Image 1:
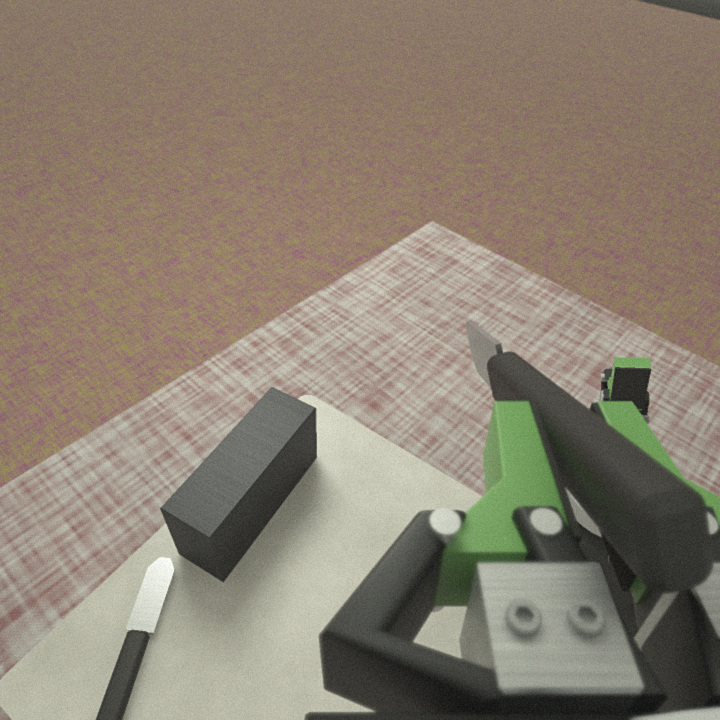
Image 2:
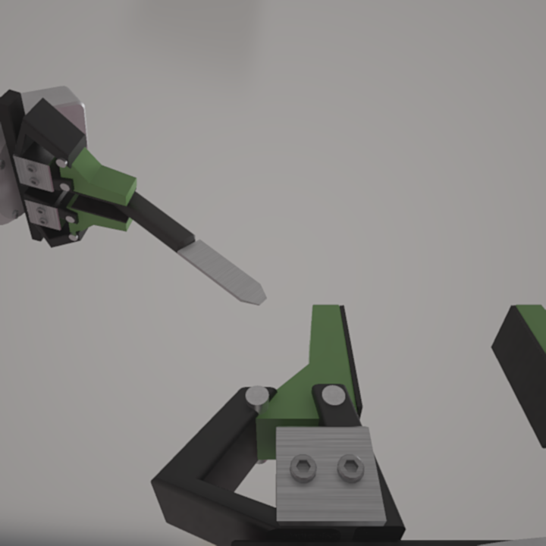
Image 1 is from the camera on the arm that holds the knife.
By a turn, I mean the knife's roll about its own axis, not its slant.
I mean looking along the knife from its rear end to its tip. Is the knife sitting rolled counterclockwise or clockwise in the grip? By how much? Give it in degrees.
14.1° counterclockwise
